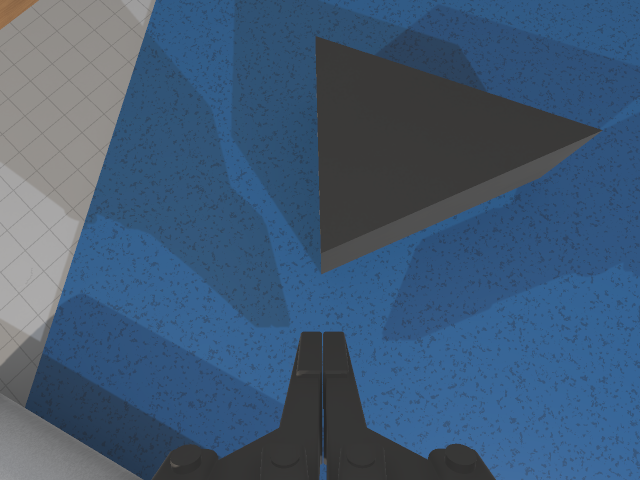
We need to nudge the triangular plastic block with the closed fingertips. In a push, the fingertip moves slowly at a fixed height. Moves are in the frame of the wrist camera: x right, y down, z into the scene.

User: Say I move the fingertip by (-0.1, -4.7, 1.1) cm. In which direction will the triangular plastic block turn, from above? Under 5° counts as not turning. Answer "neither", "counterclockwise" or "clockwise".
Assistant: clockwise
